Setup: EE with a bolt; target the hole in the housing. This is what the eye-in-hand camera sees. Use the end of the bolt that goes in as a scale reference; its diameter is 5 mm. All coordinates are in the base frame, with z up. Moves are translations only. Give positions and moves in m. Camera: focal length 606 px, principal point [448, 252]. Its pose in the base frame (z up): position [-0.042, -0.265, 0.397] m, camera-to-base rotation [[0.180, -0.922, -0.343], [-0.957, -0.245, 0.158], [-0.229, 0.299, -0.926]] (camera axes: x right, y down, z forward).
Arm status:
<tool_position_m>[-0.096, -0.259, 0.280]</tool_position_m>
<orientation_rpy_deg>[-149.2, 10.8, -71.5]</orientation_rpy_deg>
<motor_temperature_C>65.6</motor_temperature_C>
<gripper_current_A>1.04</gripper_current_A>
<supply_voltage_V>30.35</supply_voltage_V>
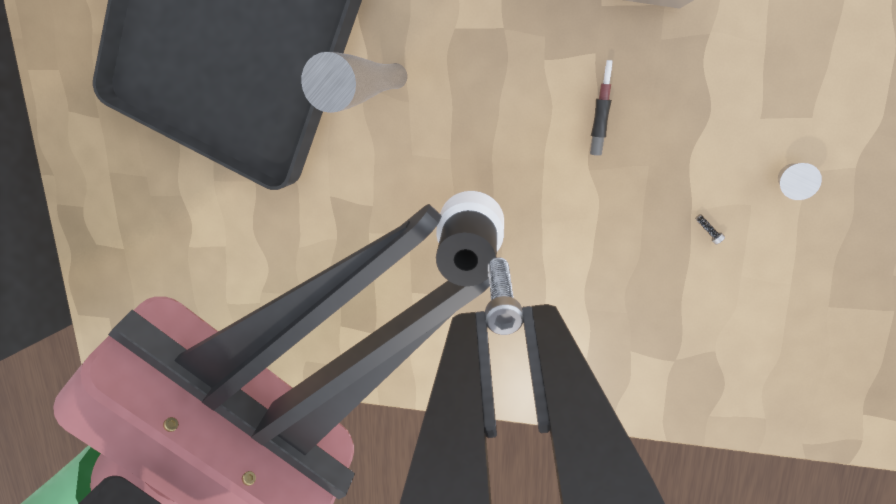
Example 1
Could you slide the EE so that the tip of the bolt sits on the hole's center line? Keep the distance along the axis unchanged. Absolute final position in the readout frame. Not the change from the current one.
[-0.098, -0.251, 0.281]
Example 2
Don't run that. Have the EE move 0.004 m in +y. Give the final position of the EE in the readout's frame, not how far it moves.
[-0.096, -0.255, 0.280]
